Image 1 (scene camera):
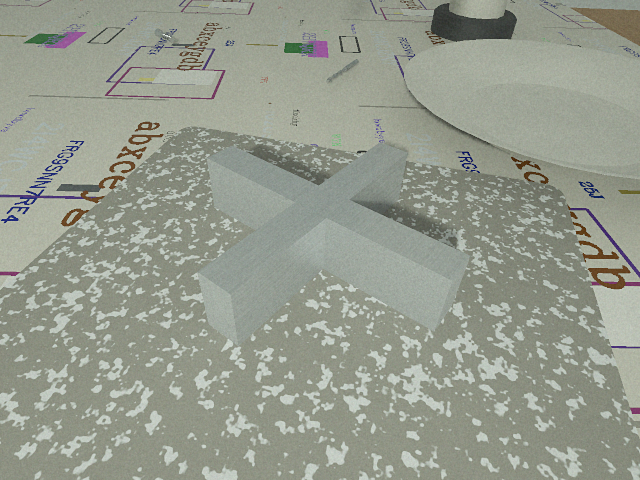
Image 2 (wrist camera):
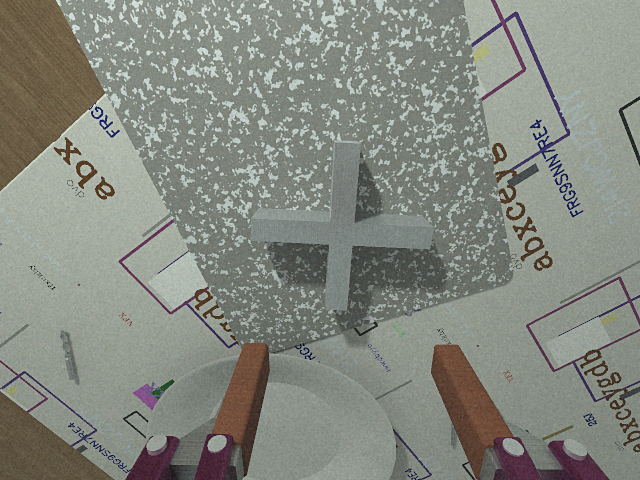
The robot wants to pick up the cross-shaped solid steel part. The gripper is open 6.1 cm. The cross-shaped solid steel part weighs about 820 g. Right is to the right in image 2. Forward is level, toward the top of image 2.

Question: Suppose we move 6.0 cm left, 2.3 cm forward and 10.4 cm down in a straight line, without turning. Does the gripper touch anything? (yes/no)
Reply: no
